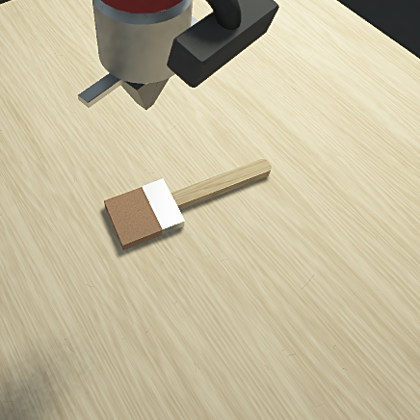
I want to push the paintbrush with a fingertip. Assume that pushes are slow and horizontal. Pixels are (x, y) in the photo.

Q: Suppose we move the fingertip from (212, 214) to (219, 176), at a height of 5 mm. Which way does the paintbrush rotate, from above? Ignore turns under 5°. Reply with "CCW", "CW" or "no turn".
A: CCW
